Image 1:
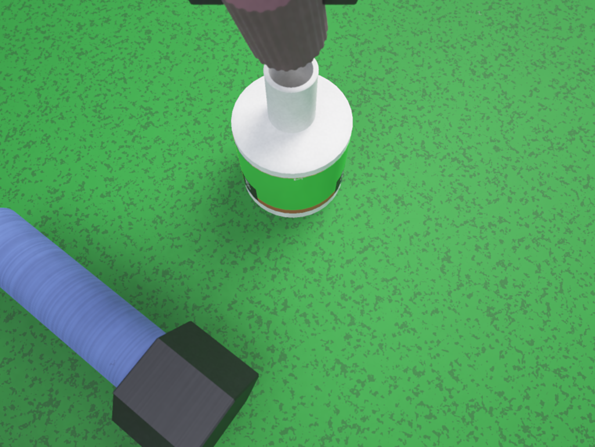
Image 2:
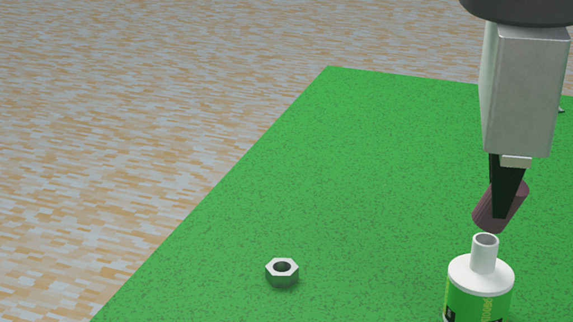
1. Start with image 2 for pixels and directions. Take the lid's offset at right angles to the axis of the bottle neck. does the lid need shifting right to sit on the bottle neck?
yes

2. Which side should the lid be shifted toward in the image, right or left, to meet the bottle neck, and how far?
Right, 0.8 mm

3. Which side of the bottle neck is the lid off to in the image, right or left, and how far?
Left, 0.8 mm

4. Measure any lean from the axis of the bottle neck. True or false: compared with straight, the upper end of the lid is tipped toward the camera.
True

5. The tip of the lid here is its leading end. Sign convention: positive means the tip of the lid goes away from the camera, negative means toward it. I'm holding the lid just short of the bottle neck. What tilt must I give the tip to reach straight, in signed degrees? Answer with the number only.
-5

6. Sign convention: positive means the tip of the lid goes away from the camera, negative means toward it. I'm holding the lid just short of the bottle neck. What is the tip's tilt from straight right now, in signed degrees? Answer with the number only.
5

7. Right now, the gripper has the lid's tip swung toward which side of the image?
Left

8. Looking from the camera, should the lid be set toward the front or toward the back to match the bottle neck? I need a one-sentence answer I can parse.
It should be set toward the back.
